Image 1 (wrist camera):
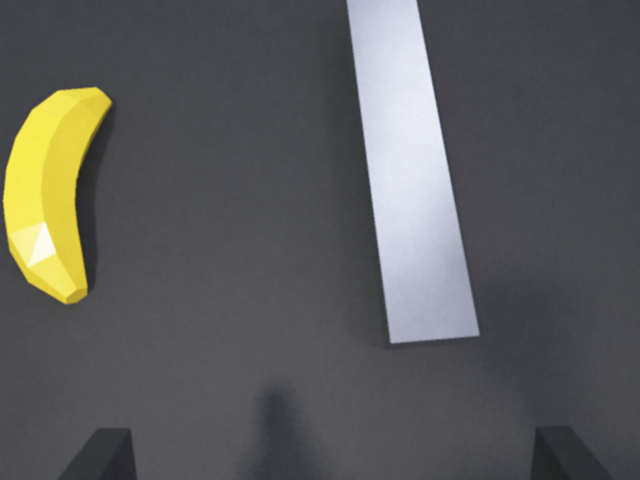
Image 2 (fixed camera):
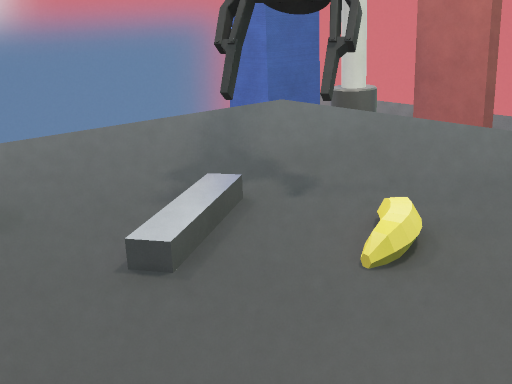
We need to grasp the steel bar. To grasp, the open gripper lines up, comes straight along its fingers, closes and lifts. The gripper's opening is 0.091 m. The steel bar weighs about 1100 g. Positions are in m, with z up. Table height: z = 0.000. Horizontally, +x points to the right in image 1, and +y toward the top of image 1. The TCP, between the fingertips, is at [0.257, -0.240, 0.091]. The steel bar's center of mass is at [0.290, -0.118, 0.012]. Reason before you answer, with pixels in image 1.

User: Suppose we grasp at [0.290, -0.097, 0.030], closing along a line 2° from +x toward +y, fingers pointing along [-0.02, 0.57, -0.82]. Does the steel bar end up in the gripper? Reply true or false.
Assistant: Open fingertips: [300, 98] and [506, 89]
Their height above the table: 0.030 m
Way in: clear.
Between the pads: nothing. They close 0.003 m short of it.
Answer: false
